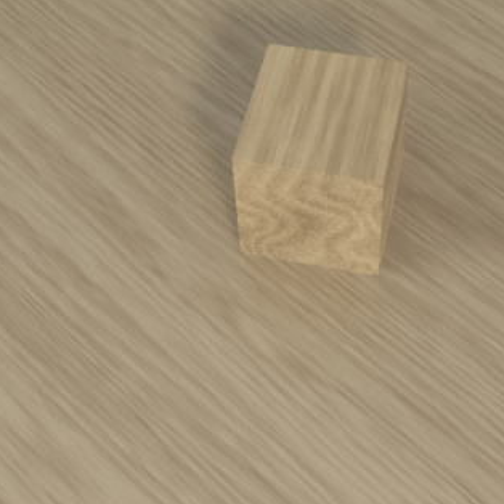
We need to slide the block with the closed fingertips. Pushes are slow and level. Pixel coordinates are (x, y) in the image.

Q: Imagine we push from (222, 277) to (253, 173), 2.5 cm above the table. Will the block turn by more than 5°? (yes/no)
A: yes

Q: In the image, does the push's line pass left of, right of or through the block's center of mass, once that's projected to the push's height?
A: Left of it

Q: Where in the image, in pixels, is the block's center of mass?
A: (323, 159)

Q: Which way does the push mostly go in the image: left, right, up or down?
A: up
